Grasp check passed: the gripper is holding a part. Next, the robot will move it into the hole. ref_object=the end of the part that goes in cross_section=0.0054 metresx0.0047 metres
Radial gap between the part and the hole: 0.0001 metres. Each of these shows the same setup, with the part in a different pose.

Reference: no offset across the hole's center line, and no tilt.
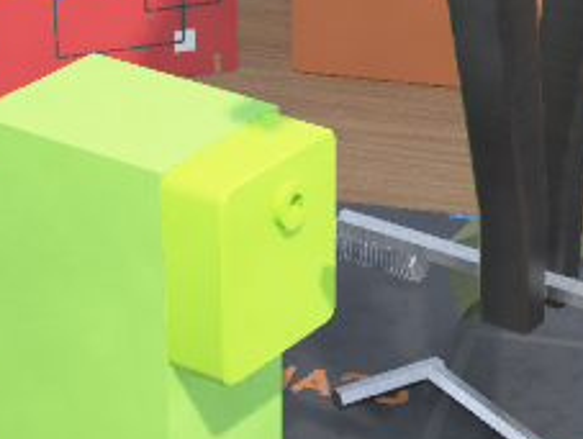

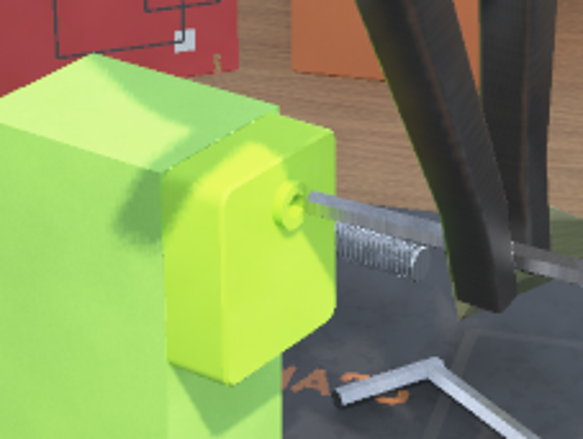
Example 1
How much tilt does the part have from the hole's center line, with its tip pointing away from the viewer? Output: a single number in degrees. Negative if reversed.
-3
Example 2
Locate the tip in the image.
(310, 202)

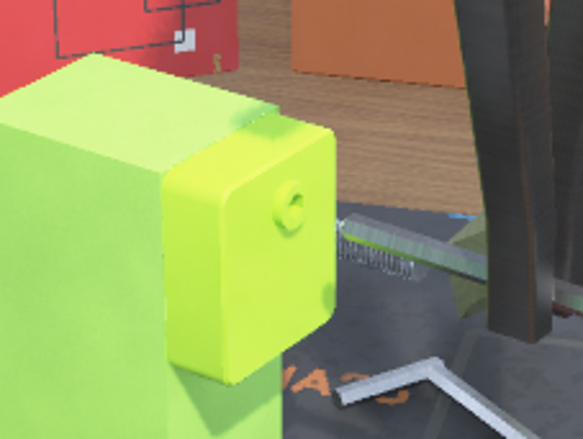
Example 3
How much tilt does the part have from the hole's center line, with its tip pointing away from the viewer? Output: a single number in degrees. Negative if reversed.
0
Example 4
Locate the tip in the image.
(348, 225)

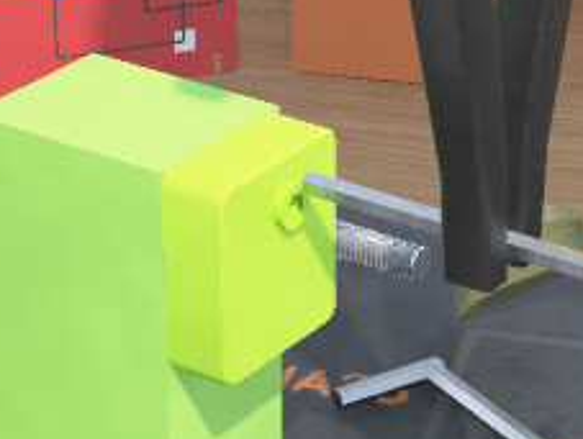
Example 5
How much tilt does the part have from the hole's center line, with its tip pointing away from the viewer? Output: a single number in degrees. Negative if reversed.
0
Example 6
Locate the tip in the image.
(307, 182)

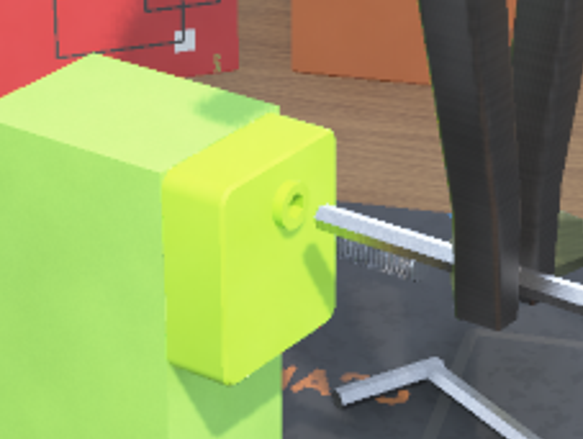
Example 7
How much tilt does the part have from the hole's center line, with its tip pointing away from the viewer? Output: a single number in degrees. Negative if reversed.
1
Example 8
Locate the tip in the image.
(320, 216)

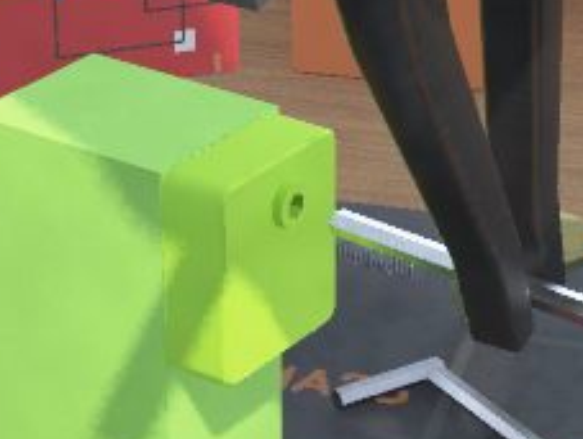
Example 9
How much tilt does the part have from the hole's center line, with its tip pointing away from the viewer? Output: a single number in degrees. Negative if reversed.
5
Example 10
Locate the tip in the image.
(336, 221)

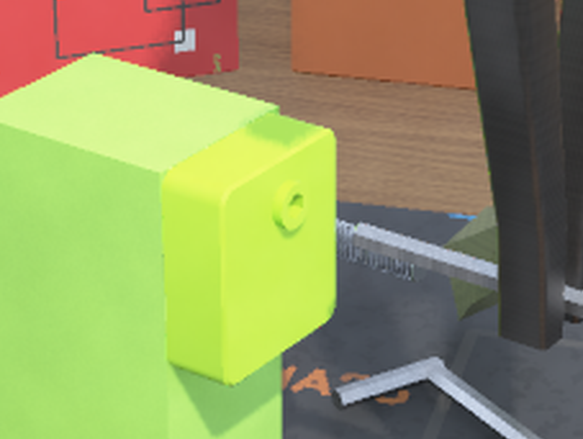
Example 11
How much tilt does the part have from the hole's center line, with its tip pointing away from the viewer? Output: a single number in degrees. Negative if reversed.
0
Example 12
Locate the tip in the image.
(358, 234)

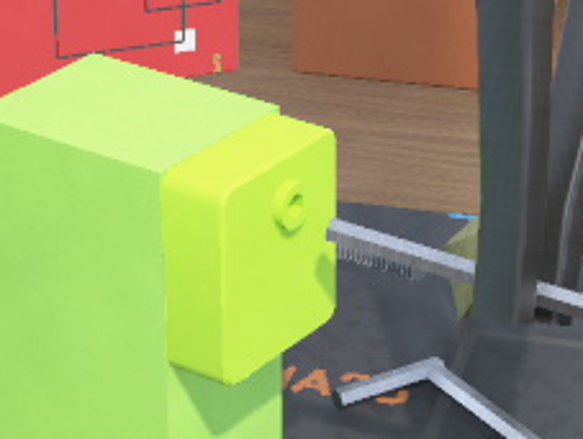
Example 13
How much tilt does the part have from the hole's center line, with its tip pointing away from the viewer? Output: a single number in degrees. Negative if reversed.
-14
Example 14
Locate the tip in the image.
(329, 229)
